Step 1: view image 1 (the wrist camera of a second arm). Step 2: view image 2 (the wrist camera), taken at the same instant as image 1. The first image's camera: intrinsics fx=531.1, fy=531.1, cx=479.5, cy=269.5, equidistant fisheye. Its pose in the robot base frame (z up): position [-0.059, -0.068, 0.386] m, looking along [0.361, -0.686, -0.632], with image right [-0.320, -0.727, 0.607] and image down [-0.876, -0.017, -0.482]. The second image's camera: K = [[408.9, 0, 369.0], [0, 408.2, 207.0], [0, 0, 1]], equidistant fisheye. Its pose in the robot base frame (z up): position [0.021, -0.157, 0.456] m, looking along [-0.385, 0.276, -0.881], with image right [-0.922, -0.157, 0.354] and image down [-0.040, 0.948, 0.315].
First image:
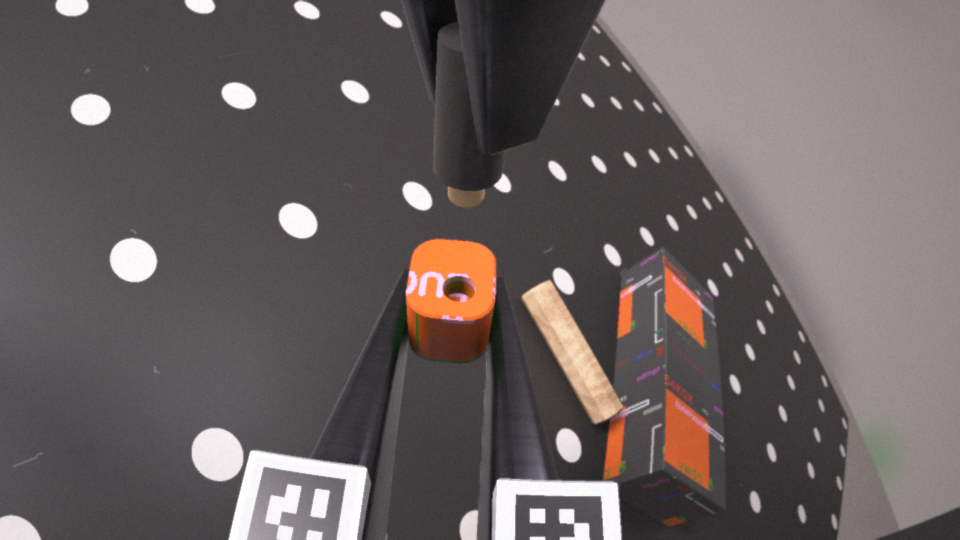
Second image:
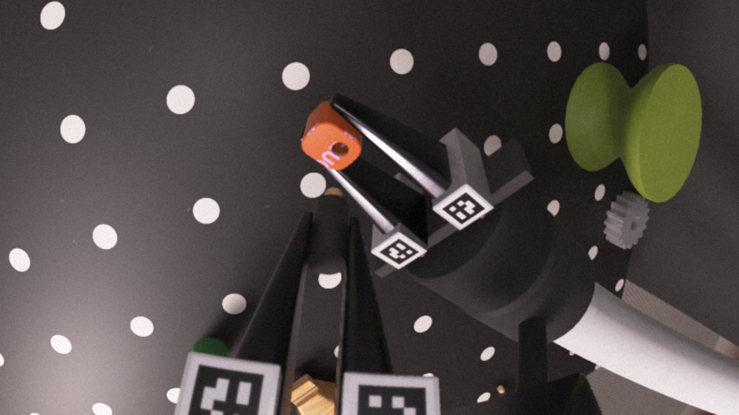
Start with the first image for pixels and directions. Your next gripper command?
It's lined up and straight, so guide it straight in.
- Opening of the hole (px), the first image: [459, 288]
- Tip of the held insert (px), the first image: [465, 195]
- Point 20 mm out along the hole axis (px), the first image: [465, 211]
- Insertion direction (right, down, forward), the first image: [-0.08, 0.64, 0.76]
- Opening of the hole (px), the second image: [340, 149]
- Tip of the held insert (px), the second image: [333, 193]
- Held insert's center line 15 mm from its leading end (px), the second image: [329, 229]
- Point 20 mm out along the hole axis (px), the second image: [335, 187]
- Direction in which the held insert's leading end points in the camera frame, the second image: [0.01, -0.71, 0.71]
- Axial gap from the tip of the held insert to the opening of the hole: 23 mm
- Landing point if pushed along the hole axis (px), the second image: [339, 149]
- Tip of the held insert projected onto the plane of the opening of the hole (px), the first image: [458, 287]
